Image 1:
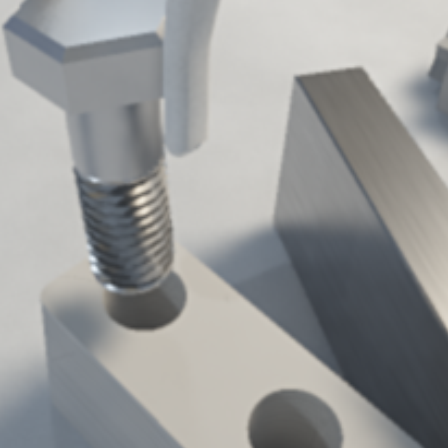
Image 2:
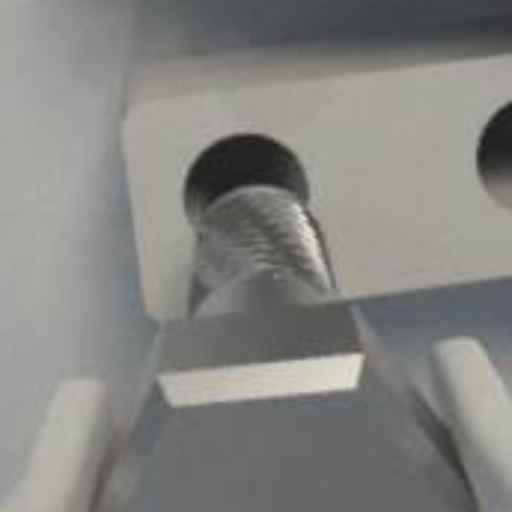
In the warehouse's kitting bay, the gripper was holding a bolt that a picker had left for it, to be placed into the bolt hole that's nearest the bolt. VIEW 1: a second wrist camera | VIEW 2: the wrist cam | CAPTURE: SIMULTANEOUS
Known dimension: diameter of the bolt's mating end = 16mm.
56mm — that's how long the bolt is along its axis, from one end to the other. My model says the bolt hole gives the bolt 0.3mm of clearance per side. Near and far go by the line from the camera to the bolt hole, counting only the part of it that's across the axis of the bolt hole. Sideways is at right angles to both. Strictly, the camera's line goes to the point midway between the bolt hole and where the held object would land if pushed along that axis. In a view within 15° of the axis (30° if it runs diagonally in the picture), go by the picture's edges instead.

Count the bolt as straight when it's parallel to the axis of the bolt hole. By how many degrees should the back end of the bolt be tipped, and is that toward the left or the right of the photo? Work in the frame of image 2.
6°, toward the right.
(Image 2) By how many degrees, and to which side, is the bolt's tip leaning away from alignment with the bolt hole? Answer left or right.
6 degrees, right
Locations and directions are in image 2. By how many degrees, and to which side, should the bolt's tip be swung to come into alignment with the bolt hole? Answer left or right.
6 degrees, left
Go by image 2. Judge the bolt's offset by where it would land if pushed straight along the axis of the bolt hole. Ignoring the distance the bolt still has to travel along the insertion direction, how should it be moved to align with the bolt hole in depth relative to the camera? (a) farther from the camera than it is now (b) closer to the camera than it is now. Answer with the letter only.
b
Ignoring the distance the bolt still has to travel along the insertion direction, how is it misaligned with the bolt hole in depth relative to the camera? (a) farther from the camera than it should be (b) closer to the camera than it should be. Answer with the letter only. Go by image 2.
a
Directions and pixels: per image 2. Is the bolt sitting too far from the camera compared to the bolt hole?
Yes
